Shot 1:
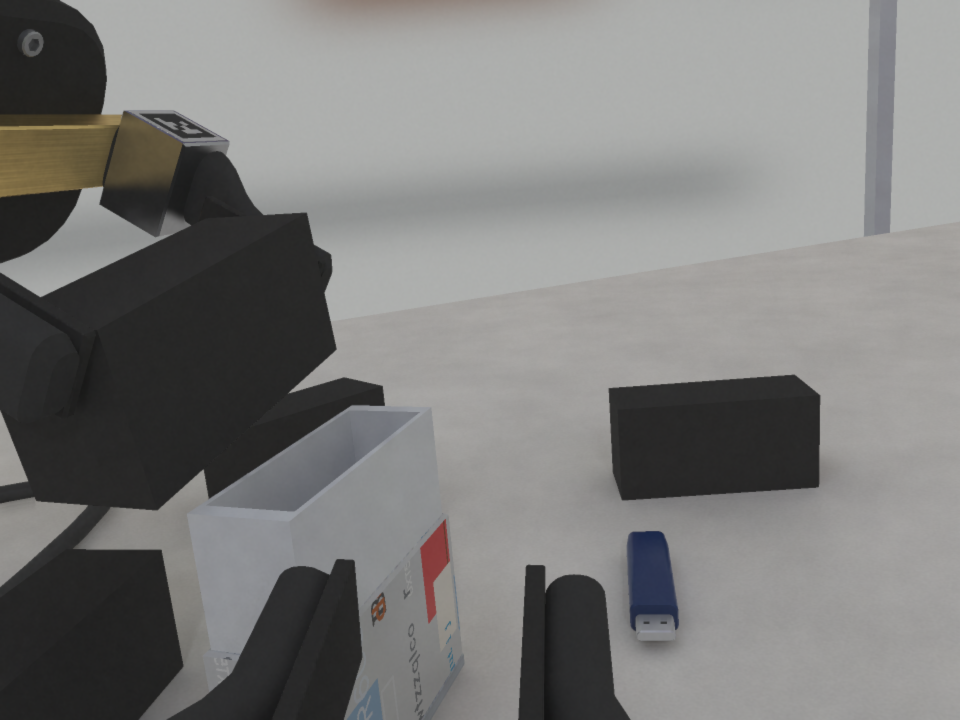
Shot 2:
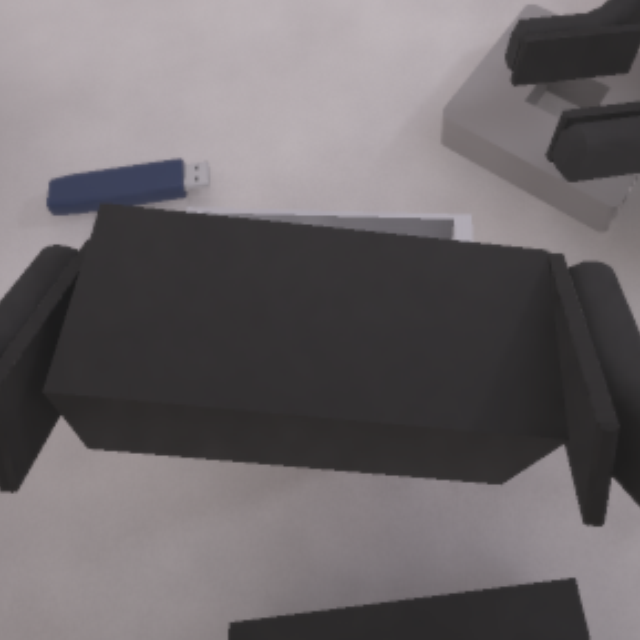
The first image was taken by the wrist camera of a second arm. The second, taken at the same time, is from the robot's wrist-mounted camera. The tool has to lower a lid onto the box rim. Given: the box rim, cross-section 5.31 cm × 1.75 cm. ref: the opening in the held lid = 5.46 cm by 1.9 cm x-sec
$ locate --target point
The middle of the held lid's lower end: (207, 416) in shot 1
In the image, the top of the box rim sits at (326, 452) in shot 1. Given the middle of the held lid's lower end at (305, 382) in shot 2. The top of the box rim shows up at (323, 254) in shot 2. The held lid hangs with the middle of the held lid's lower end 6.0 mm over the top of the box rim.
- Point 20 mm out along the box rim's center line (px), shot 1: (311, 340)
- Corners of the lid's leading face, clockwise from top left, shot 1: (36, 502), (241, 350), (337, 350), (157, 511)
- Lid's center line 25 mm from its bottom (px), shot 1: (168, 285)
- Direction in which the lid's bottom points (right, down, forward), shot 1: [0.13, 0.91, 0.39]
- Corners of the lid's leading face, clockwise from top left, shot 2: (129, 290), (491, 326), (500, 485), (88, 449)
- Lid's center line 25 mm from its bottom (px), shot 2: (318, 325)
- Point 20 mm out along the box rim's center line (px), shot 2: (312, 199)
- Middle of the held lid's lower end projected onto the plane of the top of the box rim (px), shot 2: (309, 394)
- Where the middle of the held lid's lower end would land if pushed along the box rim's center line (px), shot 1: (212, 447)
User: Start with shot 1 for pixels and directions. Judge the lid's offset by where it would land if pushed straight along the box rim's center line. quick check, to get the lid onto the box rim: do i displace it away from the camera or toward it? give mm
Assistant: toward the camera, 14 mm
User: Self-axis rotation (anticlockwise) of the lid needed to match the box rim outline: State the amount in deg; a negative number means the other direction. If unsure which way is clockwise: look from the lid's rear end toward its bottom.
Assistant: 0.0
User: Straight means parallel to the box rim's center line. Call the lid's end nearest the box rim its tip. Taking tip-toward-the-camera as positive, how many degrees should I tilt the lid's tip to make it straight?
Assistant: 7.9 degrees
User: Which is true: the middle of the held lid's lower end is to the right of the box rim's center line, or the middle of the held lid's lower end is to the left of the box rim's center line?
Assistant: Left
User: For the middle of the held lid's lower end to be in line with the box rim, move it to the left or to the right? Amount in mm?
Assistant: Right, 19 mm
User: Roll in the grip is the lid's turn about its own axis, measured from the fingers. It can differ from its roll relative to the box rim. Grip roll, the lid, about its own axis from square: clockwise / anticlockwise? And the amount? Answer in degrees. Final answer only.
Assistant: 0.0 deg
